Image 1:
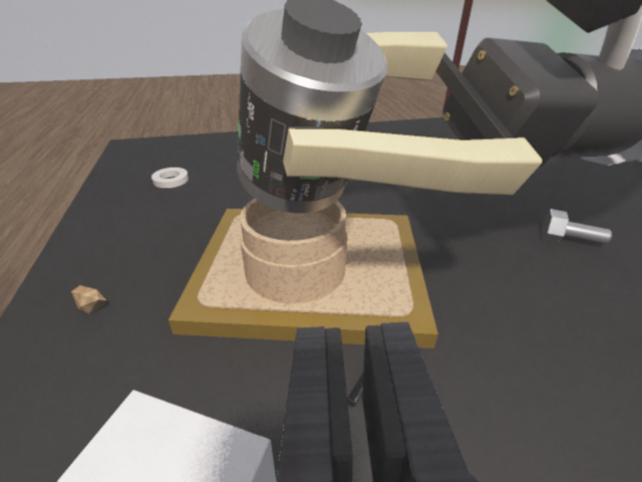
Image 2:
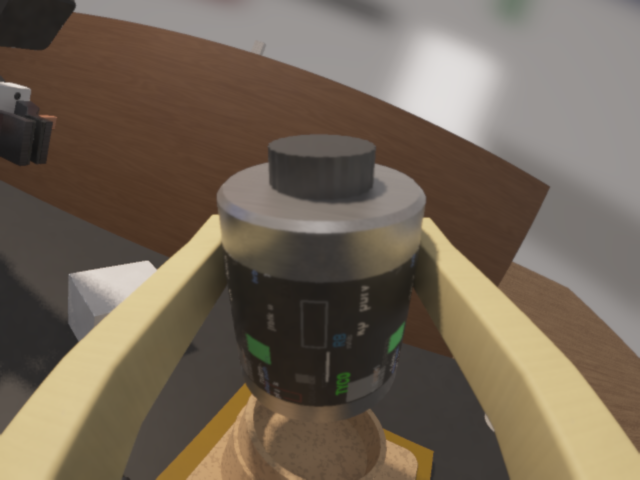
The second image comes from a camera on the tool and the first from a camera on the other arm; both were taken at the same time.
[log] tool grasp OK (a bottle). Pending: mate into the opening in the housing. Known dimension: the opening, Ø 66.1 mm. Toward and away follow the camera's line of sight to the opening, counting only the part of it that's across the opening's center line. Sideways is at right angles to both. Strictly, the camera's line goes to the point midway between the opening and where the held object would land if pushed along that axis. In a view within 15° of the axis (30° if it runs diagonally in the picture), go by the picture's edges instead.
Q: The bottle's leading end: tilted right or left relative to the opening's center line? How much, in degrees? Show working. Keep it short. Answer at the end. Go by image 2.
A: Leading end at [318, 362]
50 mm back along its center line: [320, 261]
If it were straight, that would be at [368, 263]
The difference has a component of 41.1 px left
At about 2.8 px/mm, that's 41.1 / 2.8 = 14.7 mm
Its rear end leans asin(14.7 / 50) = 17° that way, so its leading end points right
Answer: 17° right
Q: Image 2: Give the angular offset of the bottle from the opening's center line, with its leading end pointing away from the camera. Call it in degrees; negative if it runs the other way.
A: +13
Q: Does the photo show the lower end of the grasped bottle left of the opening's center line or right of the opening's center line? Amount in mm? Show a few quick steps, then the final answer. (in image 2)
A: Leading end at [318, 362], opening at [319, 426]
Gap along the axis ≈ 36.8 mm
Pushed straight in, it lands at [290, 414]
Its miss has a component of 30.7 px left
Scale that way ≈ 2.07 px/mm
Offset = 30.7 / 2.07 = 14.8 mm
Answer: 14.8 mm left
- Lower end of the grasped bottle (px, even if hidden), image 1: [292, 173]
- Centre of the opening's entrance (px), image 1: [293, 213]
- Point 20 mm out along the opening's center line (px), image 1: [292, 187]
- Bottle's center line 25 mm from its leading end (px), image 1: [298, 141]
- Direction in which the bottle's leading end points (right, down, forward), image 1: [-0.21, 0.58, 0.79]
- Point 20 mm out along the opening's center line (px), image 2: [335, 401]
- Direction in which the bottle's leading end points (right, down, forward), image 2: [0.00, 0.89, 0.45]
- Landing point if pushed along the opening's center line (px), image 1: [294, 225]
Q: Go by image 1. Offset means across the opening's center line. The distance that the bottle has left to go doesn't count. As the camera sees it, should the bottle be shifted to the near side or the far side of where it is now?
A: the far side
